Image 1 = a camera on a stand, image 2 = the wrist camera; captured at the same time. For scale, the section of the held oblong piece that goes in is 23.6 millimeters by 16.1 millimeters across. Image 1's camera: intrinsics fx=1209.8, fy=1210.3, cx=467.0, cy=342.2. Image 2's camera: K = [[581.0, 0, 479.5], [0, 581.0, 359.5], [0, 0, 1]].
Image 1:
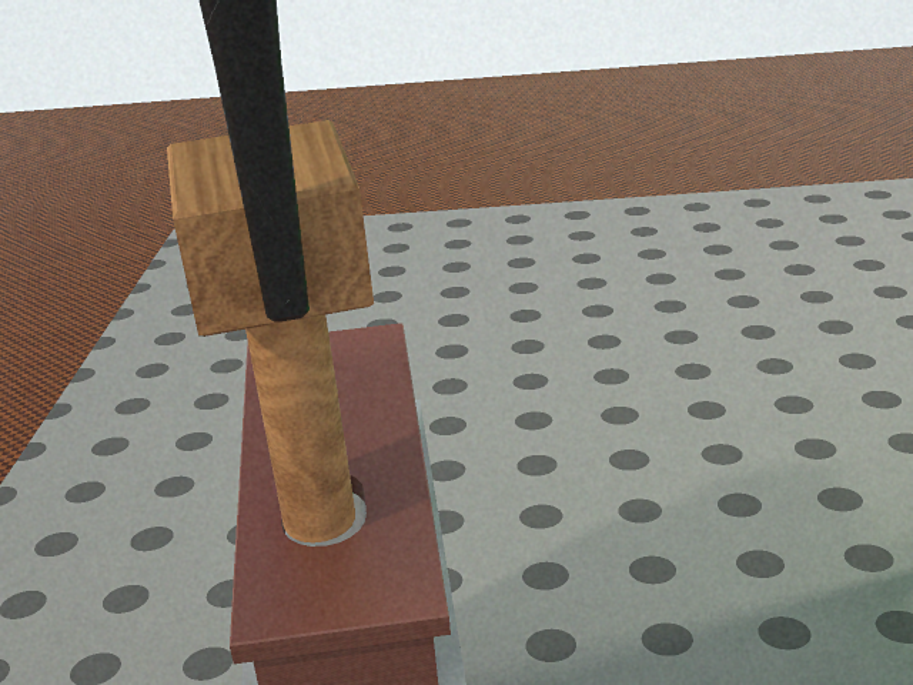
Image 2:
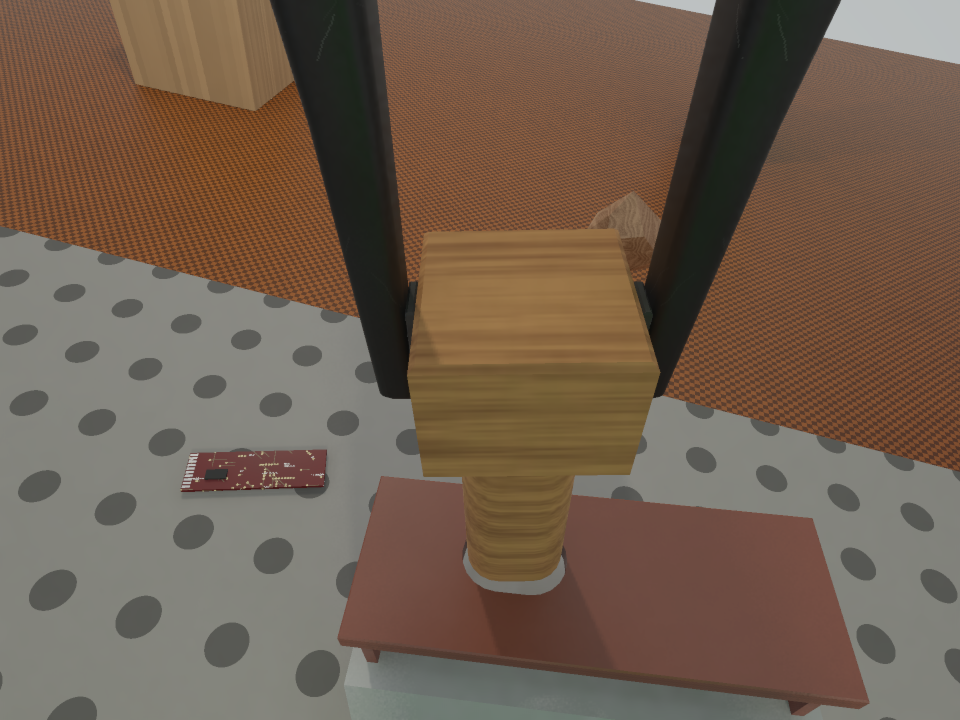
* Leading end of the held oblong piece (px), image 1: [317, 507]
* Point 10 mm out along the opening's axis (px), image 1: [318, 472]
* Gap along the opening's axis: 0.4 mm
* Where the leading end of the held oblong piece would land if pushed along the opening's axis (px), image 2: [514, 550]
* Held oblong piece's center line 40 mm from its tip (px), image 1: [291, 359]

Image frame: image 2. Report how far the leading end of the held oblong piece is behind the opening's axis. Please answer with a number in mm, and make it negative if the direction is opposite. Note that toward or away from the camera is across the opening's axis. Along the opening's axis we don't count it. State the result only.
1.4

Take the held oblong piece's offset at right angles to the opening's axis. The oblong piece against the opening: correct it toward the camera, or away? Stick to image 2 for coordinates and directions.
toward the camera
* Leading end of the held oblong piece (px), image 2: [514, 550]
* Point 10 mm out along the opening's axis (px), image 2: [516, 537]
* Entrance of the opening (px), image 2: [514, 556]
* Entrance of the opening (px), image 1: [323, 507]

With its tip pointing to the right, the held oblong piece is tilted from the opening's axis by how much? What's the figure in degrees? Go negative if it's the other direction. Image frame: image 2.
1
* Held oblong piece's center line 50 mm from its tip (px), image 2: [519, 428]
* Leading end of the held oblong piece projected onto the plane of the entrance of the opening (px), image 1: [317, 508]

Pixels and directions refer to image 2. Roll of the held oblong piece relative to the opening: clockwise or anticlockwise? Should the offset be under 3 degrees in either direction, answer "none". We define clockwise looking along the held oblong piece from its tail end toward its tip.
Anticlockwise

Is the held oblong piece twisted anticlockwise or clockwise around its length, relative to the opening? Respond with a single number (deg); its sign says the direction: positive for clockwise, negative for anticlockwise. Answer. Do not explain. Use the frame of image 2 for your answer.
-7
